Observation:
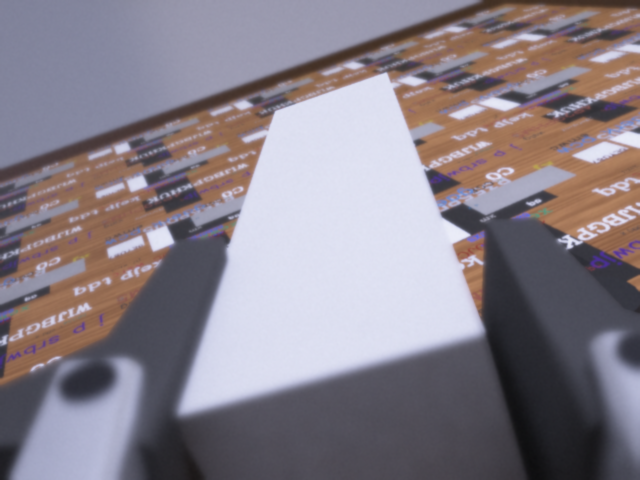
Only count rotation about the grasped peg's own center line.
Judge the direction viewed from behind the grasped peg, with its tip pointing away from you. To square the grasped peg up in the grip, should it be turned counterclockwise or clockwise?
clockwise
